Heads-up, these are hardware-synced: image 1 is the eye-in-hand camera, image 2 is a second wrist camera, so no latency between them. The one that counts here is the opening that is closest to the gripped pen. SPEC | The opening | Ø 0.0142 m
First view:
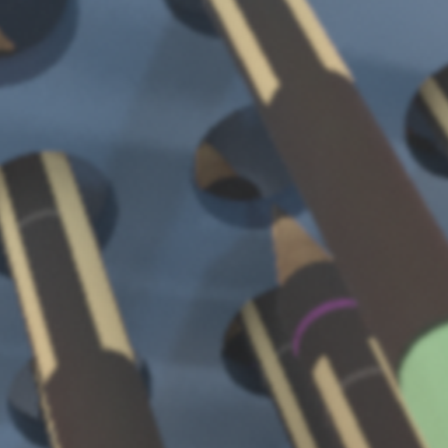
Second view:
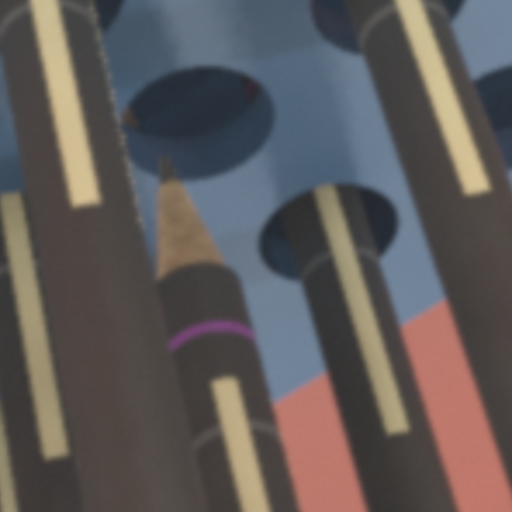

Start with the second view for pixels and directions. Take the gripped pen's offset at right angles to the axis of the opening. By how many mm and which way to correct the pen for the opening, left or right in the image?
3.7 mm right
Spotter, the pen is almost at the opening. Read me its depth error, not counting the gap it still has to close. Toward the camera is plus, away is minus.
-2.4 mm
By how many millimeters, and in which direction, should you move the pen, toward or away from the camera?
2.4 mm toward the camera
